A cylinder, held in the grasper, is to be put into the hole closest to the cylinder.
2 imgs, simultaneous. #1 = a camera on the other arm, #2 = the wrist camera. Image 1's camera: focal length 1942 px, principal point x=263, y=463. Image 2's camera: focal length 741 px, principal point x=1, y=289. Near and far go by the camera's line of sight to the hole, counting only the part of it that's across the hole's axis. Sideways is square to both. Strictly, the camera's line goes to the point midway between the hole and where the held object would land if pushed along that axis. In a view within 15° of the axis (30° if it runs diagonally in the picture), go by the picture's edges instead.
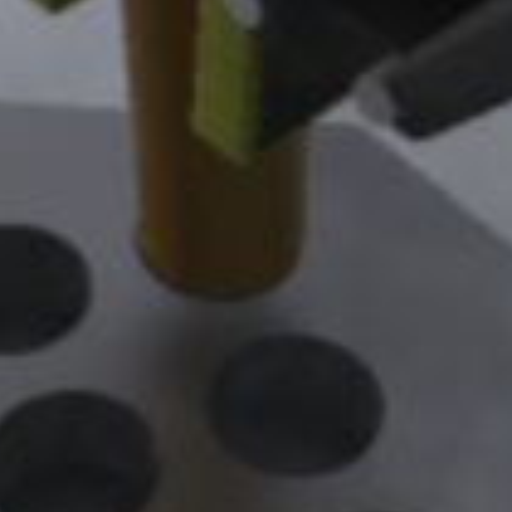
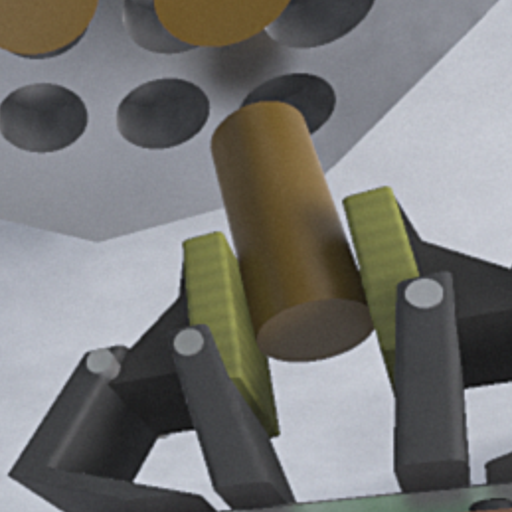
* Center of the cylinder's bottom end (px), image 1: x=223, y=230
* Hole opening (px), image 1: x=219, y=237
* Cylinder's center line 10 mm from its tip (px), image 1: x=221, y=165
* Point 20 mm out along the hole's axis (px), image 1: x=223, y=113
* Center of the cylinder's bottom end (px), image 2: x=257, y=138
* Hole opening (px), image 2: x=285, y=111
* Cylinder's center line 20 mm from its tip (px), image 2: x=278, y=211
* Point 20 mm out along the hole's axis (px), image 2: x=304, y=180
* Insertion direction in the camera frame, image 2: [0.03, -0.82, 0.57]
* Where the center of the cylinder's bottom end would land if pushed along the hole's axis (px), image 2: x=248, y=103
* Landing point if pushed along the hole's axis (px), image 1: x=221, y=292
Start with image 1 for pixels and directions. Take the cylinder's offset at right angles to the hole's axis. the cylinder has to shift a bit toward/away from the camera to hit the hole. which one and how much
away, 8.5 mm
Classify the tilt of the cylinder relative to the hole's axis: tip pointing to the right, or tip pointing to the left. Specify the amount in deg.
3° right
